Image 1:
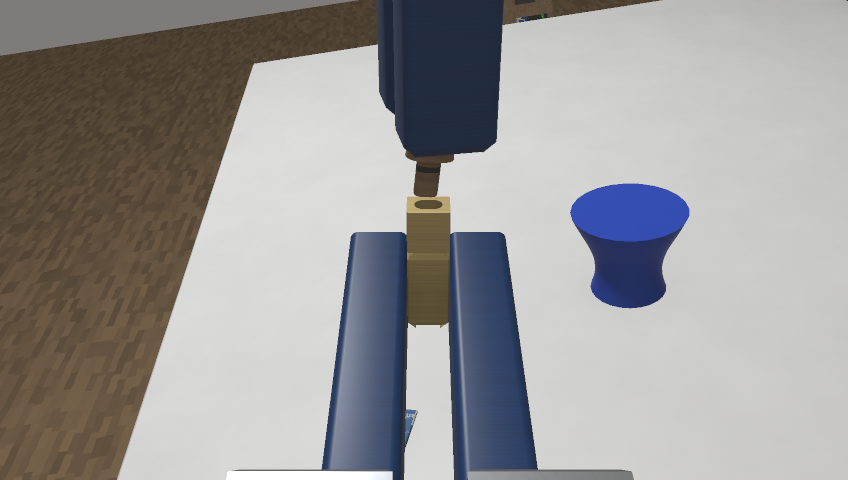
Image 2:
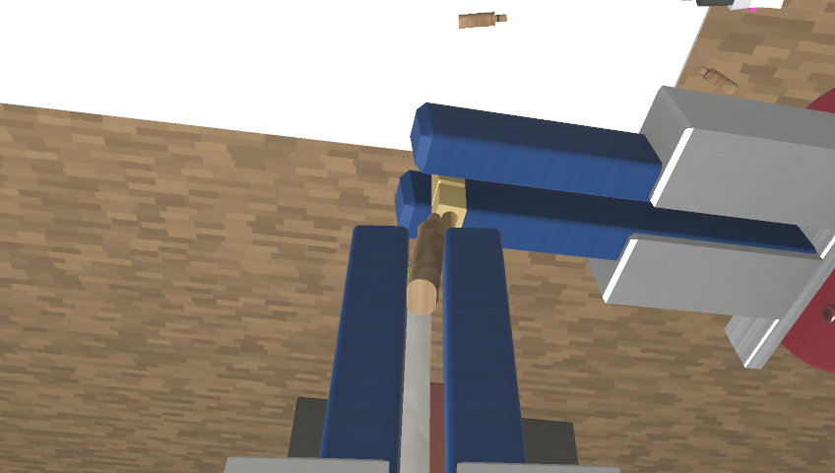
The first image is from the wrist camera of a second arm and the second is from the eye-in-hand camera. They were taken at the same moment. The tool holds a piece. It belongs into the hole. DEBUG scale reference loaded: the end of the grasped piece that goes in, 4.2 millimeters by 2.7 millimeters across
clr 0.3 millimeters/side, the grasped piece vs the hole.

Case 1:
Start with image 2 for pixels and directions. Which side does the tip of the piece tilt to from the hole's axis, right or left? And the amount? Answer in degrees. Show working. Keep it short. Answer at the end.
Tip at (434, 221)
20 mm back along its center line: (425, 274)
If it were straight, that would be at (434, 285)
The difference has a component of 8.7 px left
At about 5.46 px/mm, that's 8.7 / 5.46 = 1.6 mm
Its tail end leans asin(1.6 / 20) = 5° that way, so its tip points right
Answer: 5° right

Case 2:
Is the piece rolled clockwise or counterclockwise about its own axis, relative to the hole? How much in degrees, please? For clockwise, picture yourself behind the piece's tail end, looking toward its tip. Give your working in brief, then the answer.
Across its tip, its midline runs from (427, 220) to (441, 221)
Matched to the hole, that would run from (428, 219) to (440, 223)
So it's rolled about 11° counterclockwise
Answer: 11° counterclockwise

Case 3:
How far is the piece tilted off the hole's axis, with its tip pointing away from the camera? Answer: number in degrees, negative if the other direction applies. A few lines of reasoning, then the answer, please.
If it were straight, the piece would be seen about 36° from end-on
It's seen about 29° from end-on
Its tail end leans 36 - 29 = 7° closer to the camera, so its tip points farther from the camera
Answer: 7

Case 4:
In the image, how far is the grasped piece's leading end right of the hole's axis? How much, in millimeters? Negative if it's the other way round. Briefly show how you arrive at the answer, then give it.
Tip at (434, 221), hole at (448, 220)
Gap along the axis ≈ 0.4 mm
Pushed straight in, it lands at (434, 220)
Its miss has a component of 14.3 px left
Scale that way ≈ 4.87 px/mm
Offset = 14.3 / 4.87 = 2.9 mm
Answer: -2.9

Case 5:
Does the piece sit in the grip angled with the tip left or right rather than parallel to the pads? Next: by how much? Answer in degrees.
5° right
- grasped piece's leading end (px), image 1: (425, 194)
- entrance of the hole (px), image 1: (428, 204)
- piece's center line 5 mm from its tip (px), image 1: (428, 166)
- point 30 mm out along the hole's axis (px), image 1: (429, 24)
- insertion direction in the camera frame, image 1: [0.00, 0.86, 0.51]
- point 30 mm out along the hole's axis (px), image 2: (450, 322)
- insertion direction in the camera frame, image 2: [0.02, -0.61, 0.79]
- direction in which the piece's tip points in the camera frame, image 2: [0.10, -0.50, 0.86]
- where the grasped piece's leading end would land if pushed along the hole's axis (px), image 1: (425, 196)
